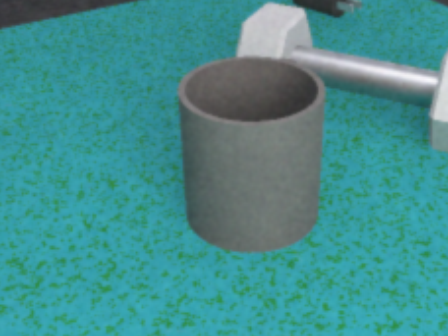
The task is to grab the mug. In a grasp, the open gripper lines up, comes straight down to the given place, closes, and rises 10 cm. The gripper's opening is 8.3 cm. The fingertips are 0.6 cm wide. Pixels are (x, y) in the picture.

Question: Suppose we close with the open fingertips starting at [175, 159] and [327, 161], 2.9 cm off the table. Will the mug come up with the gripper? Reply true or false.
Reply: true
